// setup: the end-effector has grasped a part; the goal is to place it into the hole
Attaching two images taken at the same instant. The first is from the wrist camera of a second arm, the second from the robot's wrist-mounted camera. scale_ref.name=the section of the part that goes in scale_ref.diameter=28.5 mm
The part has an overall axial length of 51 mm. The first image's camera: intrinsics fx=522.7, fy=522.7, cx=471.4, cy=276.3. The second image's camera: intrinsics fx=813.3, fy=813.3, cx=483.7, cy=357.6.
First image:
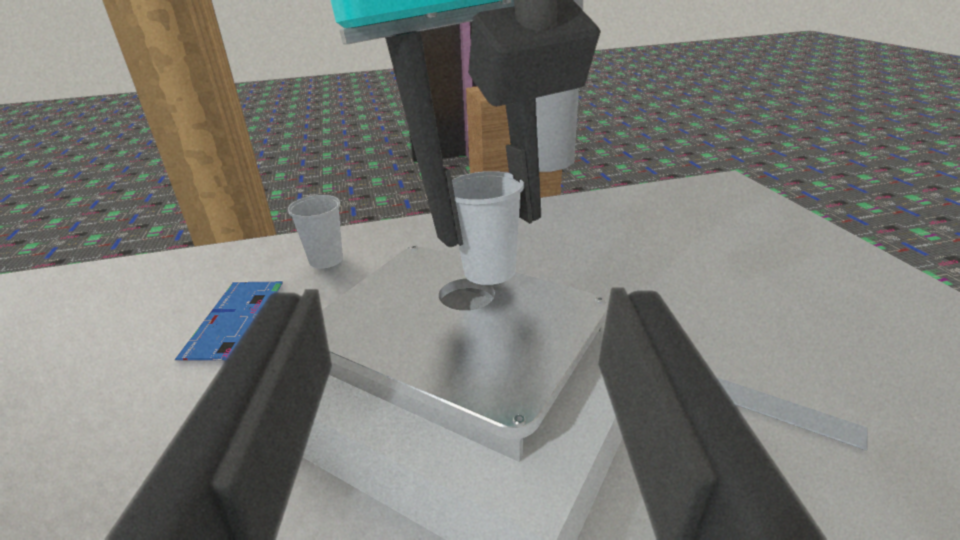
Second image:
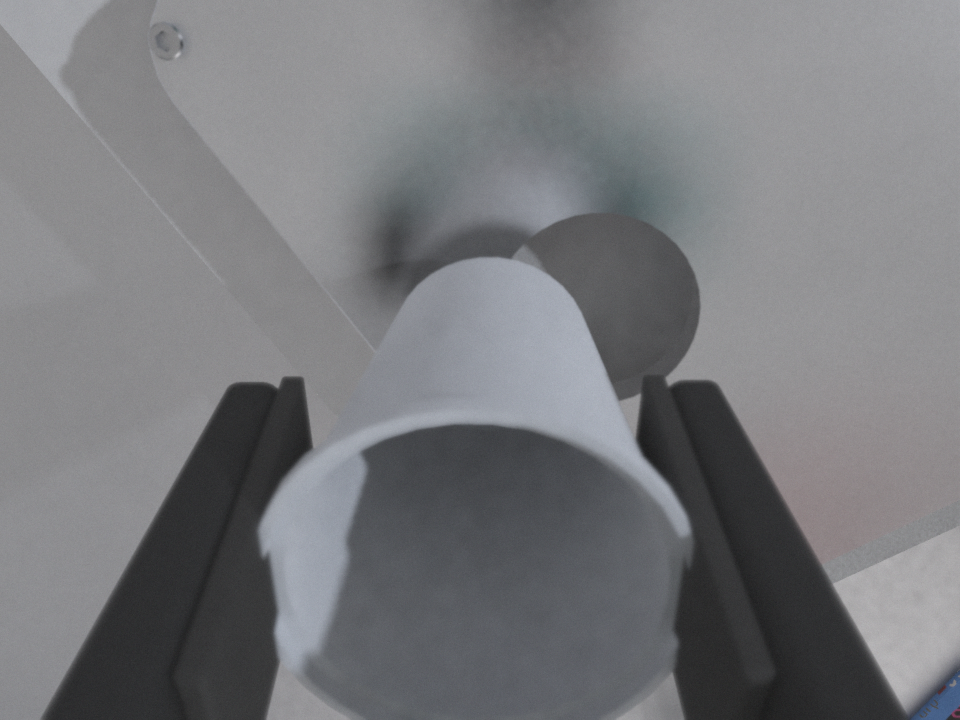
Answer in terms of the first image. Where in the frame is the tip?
(490, 271)
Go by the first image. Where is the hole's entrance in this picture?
(466, 293)
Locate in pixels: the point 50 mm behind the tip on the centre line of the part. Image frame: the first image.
(483, 186)
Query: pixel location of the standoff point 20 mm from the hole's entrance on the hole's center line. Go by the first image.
(464, 262)
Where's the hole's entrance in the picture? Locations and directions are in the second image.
(596, 313)
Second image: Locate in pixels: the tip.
(490, 349)
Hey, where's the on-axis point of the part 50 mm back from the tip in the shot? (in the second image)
(475, 597)
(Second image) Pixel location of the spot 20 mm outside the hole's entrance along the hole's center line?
(607, 368)
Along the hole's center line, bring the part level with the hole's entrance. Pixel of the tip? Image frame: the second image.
(492, 327)
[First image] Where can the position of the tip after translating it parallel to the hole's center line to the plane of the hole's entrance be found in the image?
(490, 284)
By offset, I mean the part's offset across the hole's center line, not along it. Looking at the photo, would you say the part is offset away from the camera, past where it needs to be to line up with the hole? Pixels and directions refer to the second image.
Yes
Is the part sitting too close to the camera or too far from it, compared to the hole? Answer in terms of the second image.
Too far
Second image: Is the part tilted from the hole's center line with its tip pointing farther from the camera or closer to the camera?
closer
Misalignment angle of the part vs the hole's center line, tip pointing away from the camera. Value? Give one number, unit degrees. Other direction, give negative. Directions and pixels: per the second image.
-3
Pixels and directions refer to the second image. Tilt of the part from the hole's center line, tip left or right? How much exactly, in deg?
left, 1°
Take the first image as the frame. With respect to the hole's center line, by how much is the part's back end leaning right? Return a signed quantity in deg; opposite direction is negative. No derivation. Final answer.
-2
